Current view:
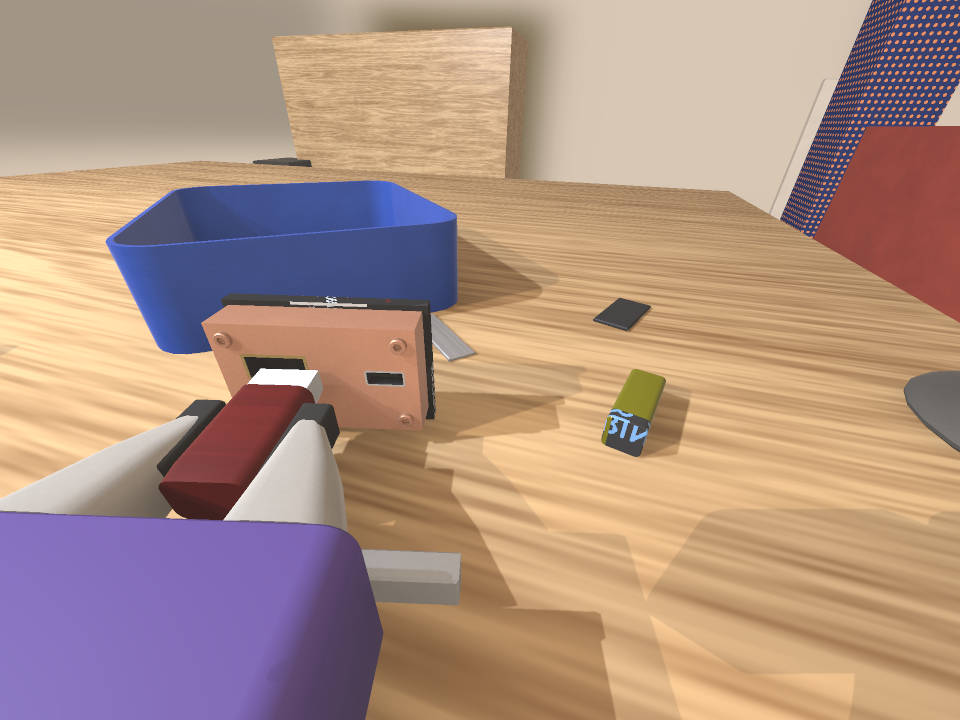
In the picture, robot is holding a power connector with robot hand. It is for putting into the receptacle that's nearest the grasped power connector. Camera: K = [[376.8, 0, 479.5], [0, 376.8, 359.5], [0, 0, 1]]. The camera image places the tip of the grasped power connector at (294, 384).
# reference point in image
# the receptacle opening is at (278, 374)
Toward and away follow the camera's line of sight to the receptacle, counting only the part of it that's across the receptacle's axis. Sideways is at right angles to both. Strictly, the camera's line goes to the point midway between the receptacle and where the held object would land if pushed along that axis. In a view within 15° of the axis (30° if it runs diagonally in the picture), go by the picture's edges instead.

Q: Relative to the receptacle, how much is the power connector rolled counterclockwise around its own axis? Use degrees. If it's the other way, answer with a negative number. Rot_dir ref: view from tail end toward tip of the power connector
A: 0
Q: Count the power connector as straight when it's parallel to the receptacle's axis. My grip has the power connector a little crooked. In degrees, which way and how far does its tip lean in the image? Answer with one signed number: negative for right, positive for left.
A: 2°
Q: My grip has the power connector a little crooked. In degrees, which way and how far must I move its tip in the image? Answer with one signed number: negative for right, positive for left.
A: -2°
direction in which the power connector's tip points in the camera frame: [0.03, -0.56, 0.83]
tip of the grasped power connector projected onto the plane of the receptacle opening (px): (296, 382)
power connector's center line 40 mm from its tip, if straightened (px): (222, 477)
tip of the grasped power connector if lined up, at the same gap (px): (276, 377)
